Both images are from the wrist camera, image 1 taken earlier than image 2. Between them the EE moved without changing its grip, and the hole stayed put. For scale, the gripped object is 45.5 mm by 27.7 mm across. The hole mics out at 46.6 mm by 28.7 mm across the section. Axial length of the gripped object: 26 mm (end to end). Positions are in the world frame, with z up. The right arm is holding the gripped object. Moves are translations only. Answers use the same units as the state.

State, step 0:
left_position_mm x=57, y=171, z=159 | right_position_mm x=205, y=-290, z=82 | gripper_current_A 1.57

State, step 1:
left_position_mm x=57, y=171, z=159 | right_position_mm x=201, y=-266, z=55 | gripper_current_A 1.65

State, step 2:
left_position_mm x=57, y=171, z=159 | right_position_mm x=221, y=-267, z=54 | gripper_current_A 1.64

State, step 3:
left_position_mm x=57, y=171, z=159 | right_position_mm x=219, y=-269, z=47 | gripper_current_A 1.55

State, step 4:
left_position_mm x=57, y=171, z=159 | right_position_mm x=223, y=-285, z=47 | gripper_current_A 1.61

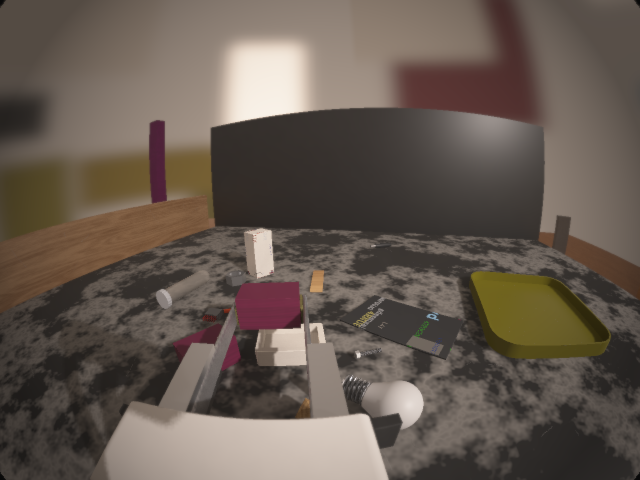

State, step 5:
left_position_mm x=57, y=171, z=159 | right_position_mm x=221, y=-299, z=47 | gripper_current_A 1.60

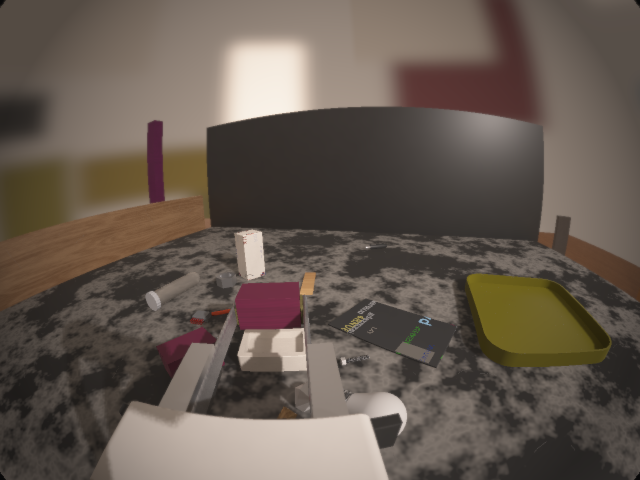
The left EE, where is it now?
x=57, y=171, z=159
